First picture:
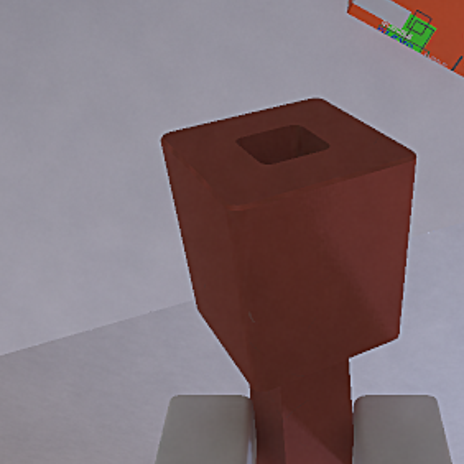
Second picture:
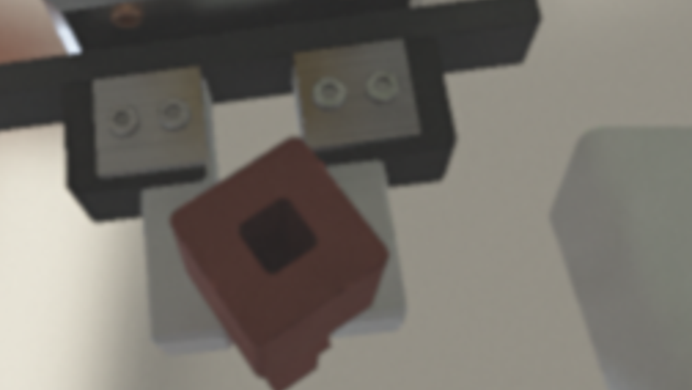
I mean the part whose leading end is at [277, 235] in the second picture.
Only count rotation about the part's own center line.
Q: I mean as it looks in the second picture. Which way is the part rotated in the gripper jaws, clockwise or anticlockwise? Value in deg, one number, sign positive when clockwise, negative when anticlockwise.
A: -28

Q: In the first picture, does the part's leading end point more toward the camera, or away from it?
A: toward

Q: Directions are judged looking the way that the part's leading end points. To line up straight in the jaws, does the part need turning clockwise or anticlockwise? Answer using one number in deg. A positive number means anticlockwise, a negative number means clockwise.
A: 28
